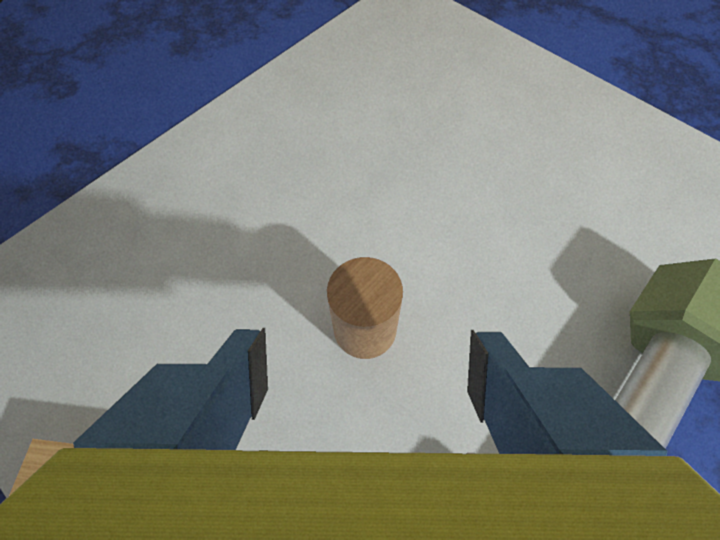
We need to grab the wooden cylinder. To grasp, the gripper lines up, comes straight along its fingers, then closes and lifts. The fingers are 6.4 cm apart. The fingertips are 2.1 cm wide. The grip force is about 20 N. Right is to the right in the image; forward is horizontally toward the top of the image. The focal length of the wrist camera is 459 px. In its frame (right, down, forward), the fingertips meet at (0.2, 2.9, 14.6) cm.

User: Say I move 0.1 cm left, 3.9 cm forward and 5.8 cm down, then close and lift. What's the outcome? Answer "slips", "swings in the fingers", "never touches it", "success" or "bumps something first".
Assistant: success

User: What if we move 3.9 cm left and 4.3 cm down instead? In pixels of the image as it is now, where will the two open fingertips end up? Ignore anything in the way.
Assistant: (191, 388) and (350, 390)

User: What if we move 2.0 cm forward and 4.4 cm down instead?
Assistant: (290, 342) and (442, 343)

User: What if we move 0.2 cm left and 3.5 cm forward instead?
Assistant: (269, 261) and (450, 262)

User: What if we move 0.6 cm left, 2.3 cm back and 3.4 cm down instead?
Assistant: (262, 446) and (438, 448)

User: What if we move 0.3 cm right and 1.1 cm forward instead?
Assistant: (279, 326) and (474, 328)

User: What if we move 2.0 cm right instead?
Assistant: (330, 358) and (532, 360)

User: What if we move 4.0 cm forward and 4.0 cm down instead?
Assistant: (293, 295) and (440, 296)

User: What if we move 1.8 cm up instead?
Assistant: (254, 341) and (481, 343)
